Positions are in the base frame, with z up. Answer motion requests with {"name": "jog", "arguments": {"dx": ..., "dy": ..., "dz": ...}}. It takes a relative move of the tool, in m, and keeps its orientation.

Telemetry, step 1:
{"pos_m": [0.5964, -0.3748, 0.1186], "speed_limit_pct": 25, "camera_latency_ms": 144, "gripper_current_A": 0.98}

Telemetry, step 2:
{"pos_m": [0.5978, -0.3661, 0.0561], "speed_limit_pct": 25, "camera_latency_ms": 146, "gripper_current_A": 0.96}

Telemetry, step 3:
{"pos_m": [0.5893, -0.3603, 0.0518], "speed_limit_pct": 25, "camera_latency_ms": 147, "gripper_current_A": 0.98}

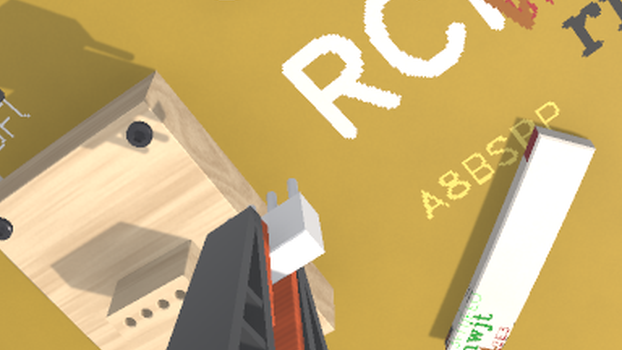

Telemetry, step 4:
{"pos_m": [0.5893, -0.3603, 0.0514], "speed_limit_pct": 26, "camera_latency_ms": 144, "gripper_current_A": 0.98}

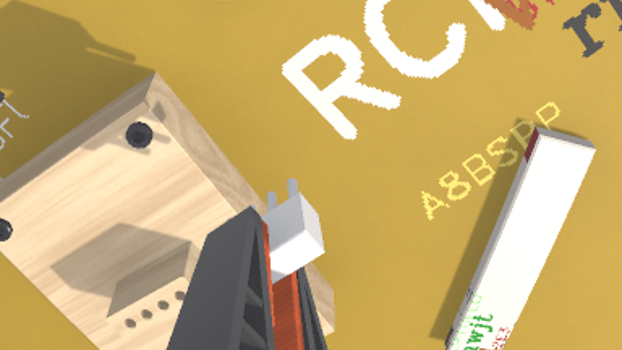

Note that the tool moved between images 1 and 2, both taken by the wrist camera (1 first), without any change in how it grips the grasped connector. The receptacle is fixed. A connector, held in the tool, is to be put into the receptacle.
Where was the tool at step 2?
[0.5978, -0.3661, 0.0561]
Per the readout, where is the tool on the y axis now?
-0.3603 m
